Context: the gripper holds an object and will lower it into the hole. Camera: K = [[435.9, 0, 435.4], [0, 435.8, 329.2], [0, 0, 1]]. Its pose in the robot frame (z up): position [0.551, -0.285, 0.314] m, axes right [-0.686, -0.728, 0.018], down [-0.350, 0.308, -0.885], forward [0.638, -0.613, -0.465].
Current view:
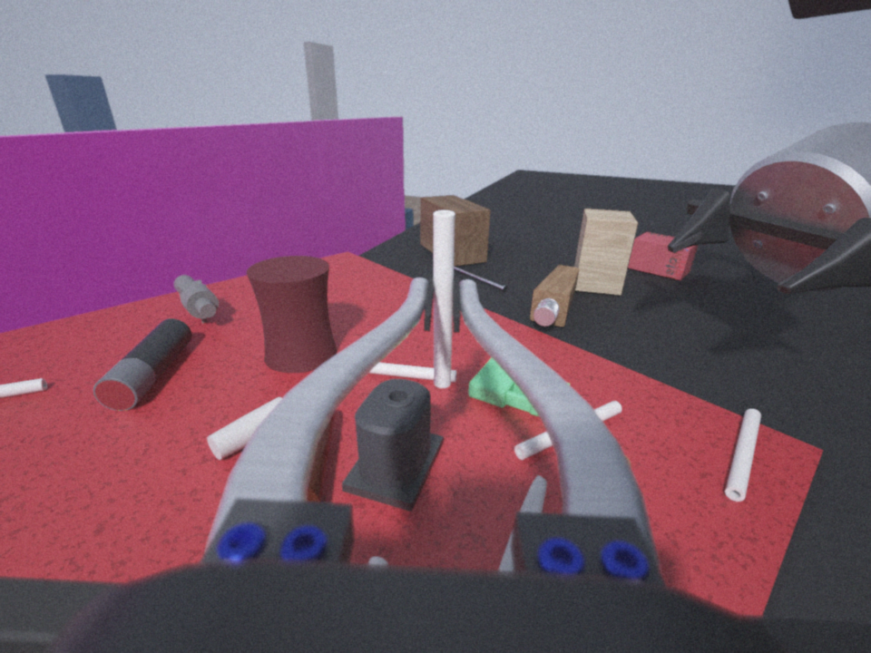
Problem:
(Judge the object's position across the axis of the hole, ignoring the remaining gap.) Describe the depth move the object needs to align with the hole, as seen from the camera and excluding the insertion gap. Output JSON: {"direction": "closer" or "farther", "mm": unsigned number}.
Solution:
{"direction": "farther", "mm": 5}

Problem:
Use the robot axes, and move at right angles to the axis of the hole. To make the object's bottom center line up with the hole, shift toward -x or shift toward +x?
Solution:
+x
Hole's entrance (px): [398, 396]

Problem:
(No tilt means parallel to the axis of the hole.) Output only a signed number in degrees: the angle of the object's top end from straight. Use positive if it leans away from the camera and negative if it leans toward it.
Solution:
-2

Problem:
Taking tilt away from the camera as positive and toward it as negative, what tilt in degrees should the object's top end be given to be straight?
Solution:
+2°
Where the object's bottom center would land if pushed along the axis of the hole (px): [441, 402]

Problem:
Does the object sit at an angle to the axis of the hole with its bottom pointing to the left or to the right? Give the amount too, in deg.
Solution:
Right, 1°

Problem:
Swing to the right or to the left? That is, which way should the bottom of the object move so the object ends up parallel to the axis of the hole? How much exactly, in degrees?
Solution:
Left, 1°

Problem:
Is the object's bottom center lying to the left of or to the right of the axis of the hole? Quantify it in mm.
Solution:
Right, 18 mm

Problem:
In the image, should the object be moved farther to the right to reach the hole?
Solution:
No

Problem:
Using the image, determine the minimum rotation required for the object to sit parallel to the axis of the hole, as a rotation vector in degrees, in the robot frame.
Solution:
[2, 1, 0]

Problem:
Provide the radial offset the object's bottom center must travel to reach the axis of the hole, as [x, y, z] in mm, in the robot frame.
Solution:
[15.8, 10.5, 0.0]
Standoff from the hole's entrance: 10 mm
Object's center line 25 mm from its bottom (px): [443, 329]

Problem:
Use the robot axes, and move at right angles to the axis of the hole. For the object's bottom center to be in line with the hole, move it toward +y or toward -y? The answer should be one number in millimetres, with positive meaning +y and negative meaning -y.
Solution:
+10

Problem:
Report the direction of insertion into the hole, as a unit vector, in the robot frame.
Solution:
[0.00, 0.00, -1.00]
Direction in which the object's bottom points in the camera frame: [0.00, 0.87, 0.50]
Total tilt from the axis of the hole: 2°
